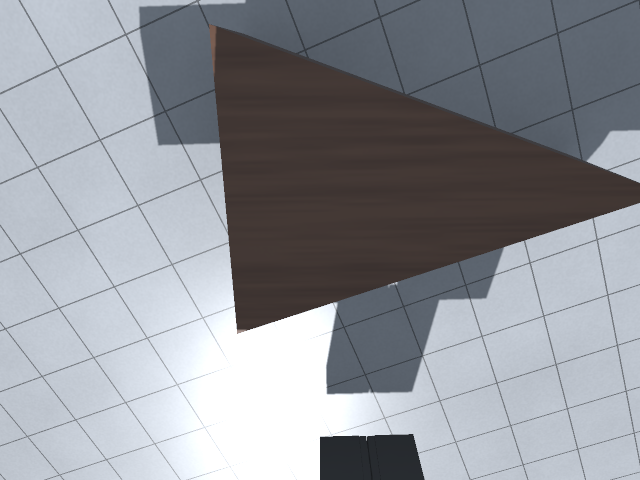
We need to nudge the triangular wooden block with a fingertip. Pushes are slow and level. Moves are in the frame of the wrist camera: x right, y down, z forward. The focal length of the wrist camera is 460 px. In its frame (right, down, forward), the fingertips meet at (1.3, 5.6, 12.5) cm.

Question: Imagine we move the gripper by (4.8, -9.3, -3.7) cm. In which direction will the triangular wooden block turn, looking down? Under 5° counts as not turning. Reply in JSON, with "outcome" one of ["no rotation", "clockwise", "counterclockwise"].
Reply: {"outcome": "counterclockwise"}

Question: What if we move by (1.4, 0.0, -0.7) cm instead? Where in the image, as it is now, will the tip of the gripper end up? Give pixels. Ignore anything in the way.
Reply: (425, 459)

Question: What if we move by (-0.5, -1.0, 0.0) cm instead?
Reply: (346, 412)

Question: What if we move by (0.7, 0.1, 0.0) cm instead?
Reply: (393, 451)
